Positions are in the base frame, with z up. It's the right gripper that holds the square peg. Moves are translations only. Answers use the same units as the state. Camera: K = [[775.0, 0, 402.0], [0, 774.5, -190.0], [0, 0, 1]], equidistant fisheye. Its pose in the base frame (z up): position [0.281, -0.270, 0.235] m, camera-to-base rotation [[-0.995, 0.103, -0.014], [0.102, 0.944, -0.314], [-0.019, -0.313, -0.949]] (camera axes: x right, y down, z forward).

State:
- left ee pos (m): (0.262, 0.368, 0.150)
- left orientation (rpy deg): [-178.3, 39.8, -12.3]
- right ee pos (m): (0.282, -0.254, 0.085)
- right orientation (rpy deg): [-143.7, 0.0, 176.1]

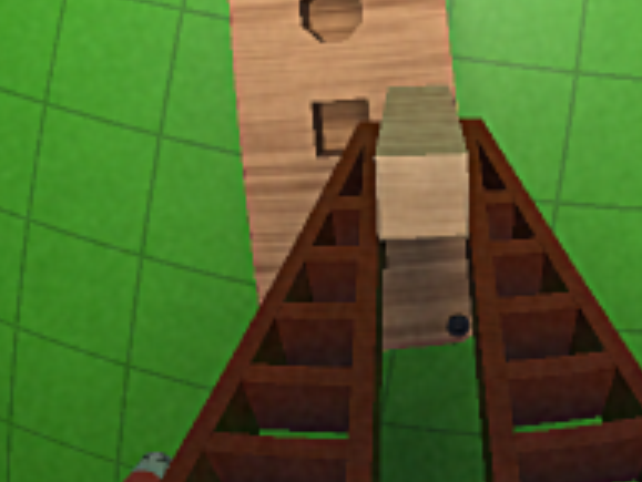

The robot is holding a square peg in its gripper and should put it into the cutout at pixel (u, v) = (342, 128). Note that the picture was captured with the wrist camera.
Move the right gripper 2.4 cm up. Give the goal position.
(0.282, -0.254, 0.109)
